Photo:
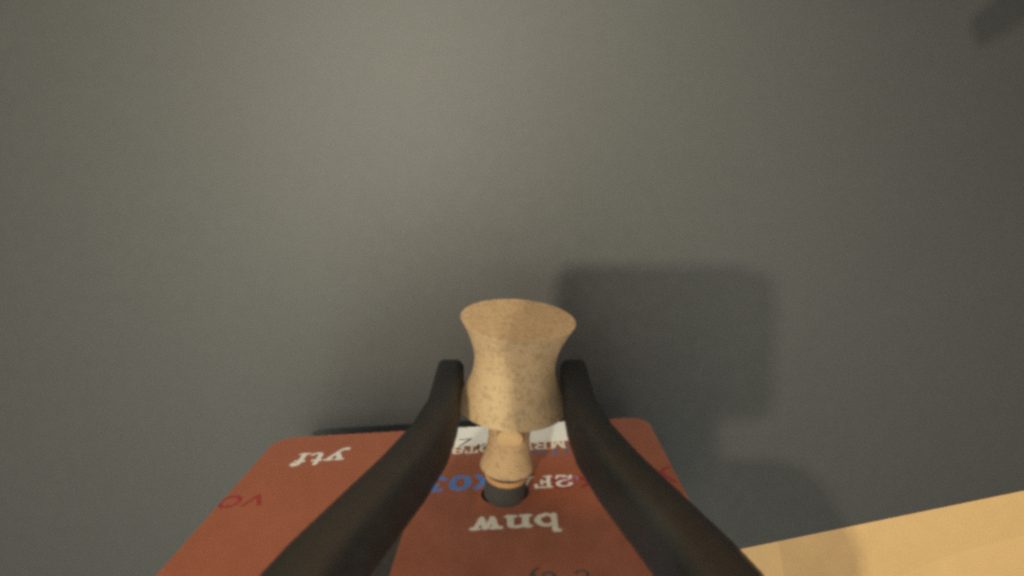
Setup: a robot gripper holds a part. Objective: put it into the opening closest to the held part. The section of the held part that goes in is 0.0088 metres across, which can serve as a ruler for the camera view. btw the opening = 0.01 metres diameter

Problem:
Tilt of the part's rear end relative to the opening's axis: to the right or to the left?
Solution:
right
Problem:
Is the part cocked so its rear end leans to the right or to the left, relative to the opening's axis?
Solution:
right
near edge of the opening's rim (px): (506, 504)
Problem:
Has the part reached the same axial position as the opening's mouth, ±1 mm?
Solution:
yes
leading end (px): (504, 495)
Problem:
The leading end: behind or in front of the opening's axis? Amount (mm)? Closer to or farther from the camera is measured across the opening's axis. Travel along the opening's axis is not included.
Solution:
3 mm in front
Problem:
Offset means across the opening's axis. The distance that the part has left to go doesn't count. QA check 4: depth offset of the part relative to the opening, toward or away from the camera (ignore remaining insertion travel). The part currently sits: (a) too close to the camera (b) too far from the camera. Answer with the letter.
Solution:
a
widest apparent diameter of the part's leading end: 39 px
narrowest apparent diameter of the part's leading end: 24 px
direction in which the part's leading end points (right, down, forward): [-0.07, 0.95, 0.31]
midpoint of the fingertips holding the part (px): (511, 376)
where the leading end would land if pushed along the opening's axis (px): (504, 498)
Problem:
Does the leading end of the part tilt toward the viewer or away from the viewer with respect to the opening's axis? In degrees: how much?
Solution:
8.0° away
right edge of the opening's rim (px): (527, 490)
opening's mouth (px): (505, 492)
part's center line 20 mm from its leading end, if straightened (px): (498, 407)
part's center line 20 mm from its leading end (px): (510, 412)
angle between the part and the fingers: 88.1°
